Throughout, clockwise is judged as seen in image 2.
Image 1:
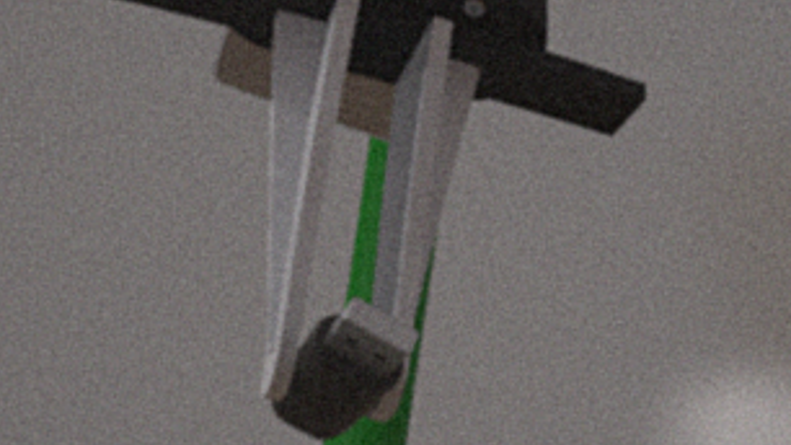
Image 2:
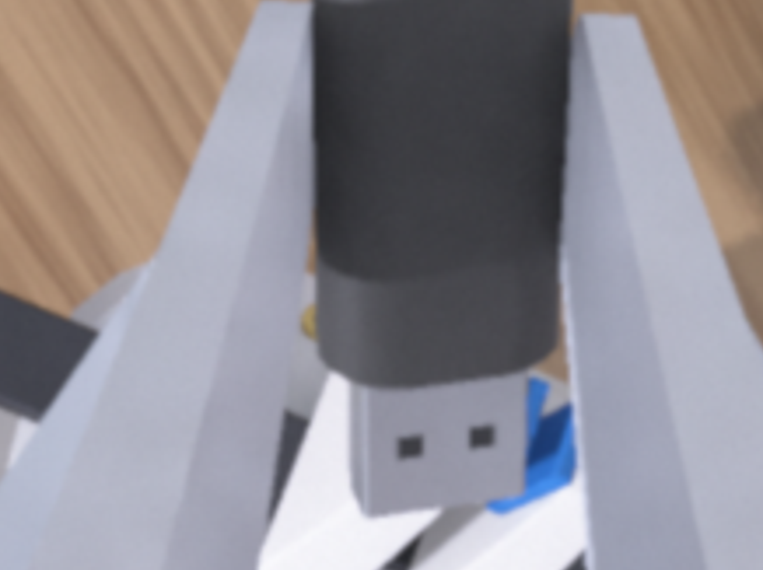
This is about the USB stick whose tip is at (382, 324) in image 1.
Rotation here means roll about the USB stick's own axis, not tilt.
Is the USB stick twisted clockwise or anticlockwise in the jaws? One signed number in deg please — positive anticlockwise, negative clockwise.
17.5
